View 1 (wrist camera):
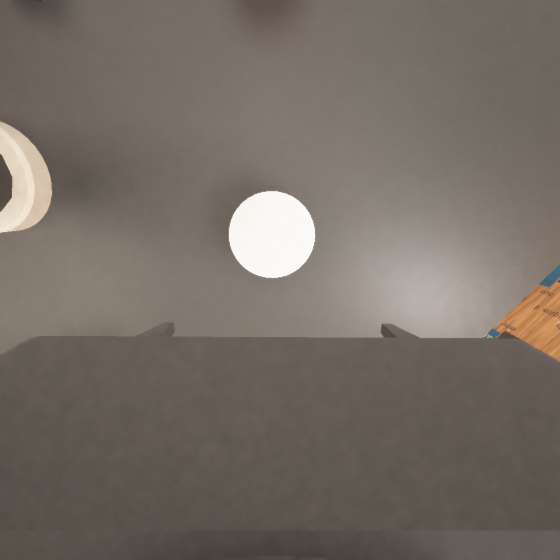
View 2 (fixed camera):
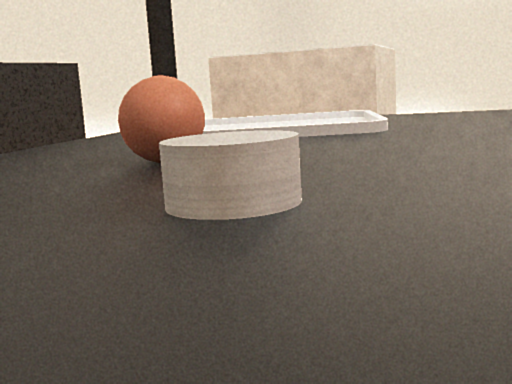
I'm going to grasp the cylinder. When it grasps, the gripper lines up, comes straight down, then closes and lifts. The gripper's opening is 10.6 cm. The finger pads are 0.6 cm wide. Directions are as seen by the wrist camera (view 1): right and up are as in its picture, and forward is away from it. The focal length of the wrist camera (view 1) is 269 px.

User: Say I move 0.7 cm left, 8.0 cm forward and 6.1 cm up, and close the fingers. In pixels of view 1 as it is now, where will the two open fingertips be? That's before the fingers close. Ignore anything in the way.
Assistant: [204, 234] and [335, 235]

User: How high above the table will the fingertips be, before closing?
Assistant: 2.5 cm

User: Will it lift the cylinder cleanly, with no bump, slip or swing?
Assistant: Yes
